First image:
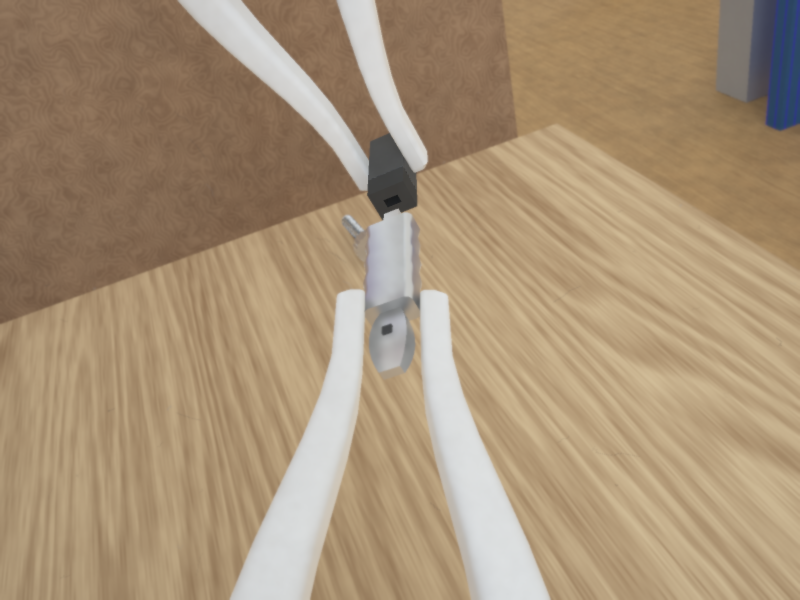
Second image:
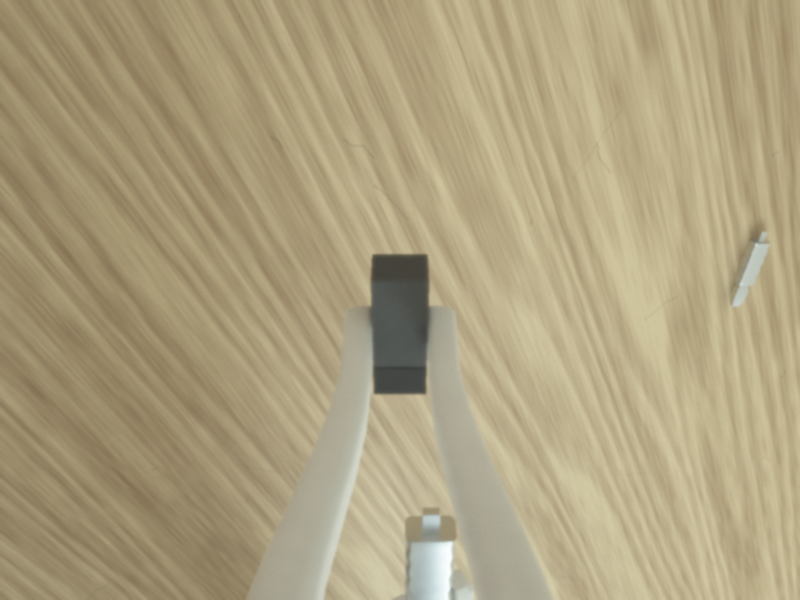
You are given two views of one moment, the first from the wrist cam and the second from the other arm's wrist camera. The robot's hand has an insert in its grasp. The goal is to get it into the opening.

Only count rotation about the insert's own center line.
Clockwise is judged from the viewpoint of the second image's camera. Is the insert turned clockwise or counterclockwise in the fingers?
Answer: clockwise
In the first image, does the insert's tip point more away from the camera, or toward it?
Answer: away
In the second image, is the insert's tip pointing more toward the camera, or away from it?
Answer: toward
